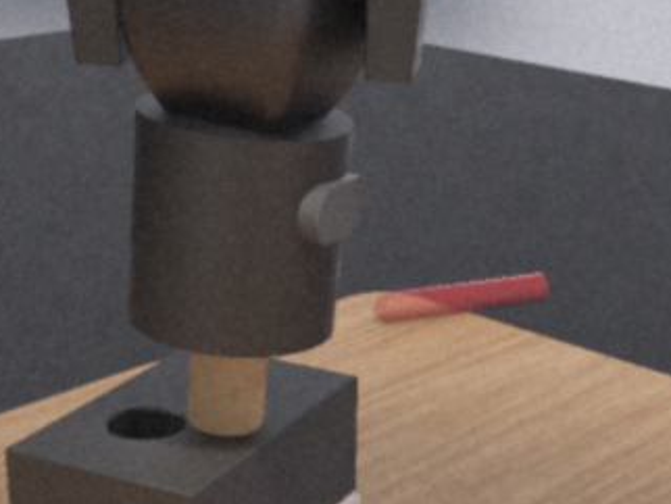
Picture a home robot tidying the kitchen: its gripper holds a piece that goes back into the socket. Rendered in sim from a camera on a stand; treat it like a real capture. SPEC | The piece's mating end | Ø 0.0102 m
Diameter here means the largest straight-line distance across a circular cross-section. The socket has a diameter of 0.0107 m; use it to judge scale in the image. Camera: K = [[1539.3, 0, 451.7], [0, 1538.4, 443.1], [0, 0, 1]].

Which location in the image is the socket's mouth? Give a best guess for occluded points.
x=145, y=423
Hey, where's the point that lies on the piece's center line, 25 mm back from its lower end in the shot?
x=237, y=246
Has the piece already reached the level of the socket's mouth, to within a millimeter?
Yes
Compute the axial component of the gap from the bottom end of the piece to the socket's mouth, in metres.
0.0005
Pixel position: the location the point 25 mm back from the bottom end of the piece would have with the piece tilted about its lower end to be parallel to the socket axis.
x=221, y=244
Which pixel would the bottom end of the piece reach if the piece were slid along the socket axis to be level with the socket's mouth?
x=225, y=423
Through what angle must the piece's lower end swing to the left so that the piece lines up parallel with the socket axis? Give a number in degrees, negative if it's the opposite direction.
-4
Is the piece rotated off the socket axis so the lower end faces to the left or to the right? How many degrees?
4° left
